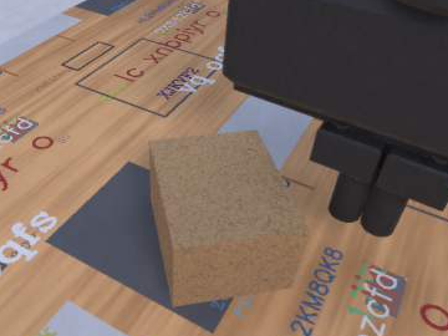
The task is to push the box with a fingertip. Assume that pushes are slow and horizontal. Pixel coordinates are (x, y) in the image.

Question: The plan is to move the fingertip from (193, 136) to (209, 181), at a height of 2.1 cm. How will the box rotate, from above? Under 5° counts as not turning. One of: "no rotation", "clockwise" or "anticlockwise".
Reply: no rotation
